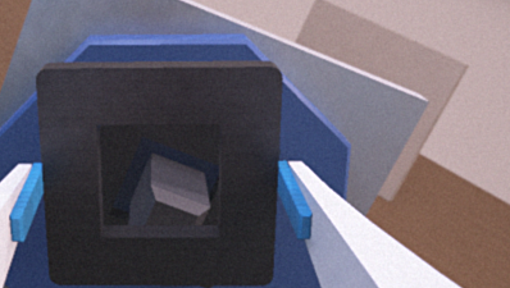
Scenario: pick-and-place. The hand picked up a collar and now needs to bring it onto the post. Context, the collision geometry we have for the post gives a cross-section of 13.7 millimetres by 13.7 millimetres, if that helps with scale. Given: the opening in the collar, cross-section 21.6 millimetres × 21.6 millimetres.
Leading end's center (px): (159, 172)
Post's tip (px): (168, 227)
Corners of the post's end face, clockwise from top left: (156, 200), (198, 215), (180, 253), (139, 238)
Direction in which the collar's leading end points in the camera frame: [0.03, -0.31, 0.95]
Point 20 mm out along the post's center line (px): (170, 276)
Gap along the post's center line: 0.0151 m
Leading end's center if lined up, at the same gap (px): (169, 262)
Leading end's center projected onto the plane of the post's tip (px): (159, 144)
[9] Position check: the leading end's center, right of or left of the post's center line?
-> Left
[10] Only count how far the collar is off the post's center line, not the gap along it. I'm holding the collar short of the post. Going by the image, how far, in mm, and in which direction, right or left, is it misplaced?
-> 1.4 mm, left
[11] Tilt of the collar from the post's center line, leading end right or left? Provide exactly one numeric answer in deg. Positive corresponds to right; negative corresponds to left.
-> 1
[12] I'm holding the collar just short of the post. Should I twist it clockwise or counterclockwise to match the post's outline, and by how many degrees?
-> Clockwise, 23 degrees.
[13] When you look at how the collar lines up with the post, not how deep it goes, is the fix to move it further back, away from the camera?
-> Yes
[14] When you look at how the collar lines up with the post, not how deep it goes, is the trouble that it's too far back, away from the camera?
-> No
